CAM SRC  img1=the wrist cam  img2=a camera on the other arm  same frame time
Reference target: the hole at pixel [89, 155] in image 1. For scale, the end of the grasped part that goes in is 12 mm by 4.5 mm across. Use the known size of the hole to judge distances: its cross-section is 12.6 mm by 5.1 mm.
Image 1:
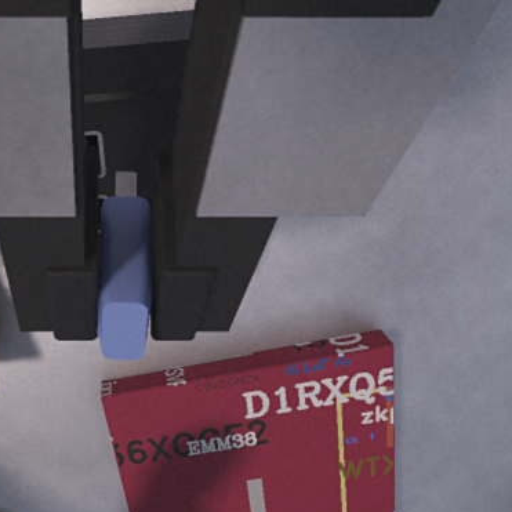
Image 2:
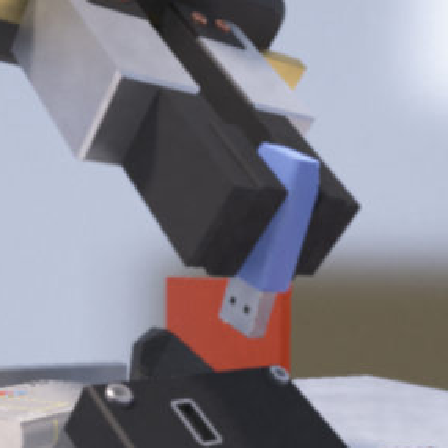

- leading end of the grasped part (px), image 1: (124, 197)
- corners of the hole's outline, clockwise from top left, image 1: (75, 135), (97, 134), (101, 174), (81, 176)
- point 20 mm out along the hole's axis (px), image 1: (89, 224)
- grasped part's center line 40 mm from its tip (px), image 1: (123, 328)
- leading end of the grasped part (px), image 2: (240, 327)
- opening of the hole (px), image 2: (196, 421)
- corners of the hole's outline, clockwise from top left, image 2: (174, 404), (190, 402), (219, 439), (203, 442)
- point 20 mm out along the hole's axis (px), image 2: (234, 358)
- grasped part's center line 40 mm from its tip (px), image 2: (288, 157)
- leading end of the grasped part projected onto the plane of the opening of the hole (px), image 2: (202, 392)
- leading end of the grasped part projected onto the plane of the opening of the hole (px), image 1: (122, 123)

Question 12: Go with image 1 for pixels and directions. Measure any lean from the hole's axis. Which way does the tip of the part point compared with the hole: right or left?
Right

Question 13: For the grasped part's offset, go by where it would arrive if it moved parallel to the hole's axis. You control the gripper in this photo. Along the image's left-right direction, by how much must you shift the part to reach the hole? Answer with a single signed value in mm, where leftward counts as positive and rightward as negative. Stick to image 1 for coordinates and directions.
+7.8 mm

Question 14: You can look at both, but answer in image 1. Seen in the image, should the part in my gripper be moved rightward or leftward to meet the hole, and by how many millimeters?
Leftward, 7.8 mm

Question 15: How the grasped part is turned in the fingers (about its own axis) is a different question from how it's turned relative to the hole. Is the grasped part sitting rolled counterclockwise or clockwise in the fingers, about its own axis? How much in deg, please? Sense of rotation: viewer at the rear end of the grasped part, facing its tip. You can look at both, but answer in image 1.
clockwise, 1 degree

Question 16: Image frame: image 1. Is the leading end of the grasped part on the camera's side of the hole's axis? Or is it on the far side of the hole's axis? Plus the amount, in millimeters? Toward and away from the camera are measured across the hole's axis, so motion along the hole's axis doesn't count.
camera's side, 9.4 mm

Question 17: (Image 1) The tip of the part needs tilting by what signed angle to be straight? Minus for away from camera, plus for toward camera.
+17°

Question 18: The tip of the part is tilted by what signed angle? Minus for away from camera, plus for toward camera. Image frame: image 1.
-17°
